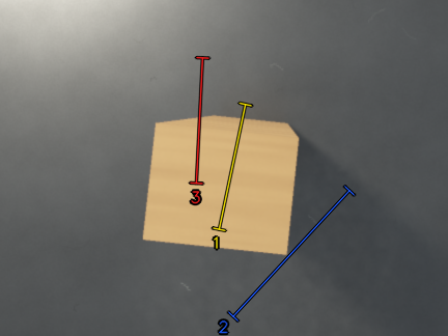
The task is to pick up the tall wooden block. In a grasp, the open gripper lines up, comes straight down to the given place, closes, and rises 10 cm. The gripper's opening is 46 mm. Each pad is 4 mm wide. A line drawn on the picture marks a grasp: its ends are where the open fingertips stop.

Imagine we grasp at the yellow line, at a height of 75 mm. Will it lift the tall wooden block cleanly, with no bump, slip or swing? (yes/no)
yes
